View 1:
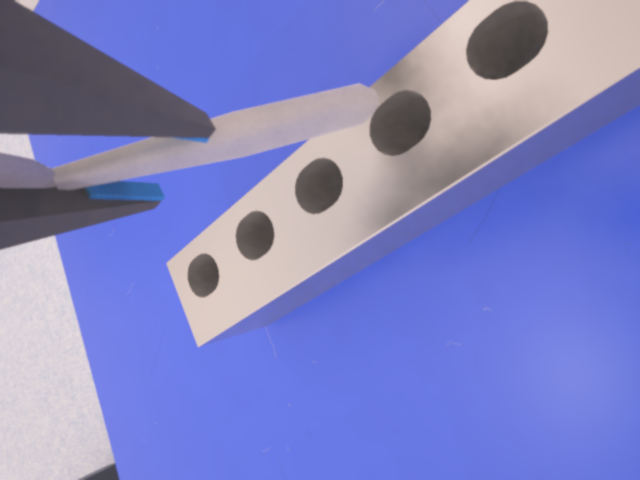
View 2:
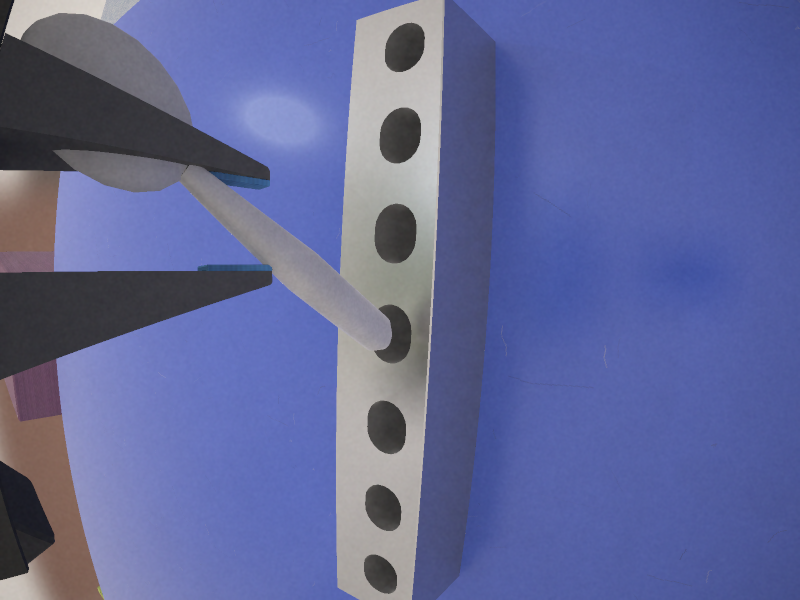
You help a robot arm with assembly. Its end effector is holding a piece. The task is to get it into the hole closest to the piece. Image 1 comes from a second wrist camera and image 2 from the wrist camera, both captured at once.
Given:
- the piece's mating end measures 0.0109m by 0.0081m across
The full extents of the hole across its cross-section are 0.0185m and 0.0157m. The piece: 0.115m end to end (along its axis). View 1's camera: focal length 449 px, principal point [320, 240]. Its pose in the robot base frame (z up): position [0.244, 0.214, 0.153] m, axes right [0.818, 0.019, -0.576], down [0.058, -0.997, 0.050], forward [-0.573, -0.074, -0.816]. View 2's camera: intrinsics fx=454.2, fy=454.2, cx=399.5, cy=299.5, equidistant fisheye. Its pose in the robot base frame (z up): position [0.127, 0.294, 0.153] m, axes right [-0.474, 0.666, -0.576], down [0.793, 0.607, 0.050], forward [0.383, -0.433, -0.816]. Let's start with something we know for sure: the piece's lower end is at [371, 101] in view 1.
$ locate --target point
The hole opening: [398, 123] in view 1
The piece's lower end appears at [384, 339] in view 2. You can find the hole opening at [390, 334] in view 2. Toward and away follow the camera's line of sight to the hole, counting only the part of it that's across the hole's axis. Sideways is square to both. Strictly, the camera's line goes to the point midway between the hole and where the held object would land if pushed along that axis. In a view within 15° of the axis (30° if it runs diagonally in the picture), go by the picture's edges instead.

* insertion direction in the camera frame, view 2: [0.58, -0.05, 0.82]
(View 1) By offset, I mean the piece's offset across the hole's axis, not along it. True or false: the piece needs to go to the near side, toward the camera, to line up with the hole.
True
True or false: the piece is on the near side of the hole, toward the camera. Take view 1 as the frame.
False
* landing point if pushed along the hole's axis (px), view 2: [403, 335]
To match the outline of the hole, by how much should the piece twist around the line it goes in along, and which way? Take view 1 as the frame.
Clockwise, 7°.
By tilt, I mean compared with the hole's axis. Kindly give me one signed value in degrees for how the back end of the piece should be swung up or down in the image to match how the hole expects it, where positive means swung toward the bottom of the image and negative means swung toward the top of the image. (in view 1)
-27°
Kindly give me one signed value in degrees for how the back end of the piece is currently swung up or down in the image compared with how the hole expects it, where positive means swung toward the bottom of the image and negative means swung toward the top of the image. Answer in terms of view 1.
+27°
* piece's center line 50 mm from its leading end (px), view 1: [180, 149]
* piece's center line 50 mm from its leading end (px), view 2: [264, 238]
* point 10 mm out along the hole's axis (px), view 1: [381, 117]
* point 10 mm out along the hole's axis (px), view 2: [369, 337]
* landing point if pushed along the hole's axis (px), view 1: [389, 108]
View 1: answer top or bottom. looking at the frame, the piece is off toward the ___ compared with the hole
top
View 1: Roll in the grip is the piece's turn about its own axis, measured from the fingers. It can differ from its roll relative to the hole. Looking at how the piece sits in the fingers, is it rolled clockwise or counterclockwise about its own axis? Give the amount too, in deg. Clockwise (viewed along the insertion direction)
clockwise, 1°
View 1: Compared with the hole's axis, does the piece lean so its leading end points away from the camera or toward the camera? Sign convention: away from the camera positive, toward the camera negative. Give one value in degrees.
-17
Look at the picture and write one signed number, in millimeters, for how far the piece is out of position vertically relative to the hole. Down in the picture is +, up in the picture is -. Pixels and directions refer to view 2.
+1.1 mm
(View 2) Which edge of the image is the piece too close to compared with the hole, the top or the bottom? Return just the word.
bottom
